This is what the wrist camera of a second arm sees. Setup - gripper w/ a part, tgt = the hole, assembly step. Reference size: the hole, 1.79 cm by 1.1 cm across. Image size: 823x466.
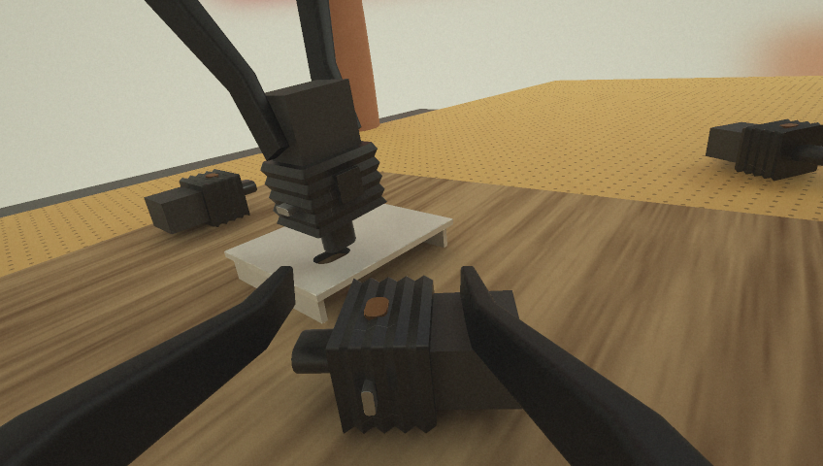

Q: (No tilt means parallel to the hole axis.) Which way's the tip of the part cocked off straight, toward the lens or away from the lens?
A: Away
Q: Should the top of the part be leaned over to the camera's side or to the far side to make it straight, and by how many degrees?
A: To the far side, 3 degrees.
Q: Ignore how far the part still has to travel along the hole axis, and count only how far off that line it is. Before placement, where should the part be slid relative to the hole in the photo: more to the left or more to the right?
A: It should be slid more to the left.
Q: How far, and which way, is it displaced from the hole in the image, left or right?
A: 4.7 mm right
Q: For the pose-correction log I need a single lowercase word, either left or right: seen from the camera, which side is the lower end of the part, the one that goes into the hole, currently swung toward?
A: right
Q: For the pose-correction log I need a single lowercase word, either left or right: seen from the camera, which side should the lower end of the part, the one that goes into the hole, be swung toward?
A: left
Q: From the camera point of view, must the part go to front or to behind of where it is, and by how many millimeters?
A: To behind, 7.5 mm
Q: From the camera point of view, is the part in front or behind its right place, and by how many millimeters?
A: In front, 7.5 mm
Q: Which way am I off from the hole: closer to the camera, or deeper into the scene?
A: Closer to the camera.
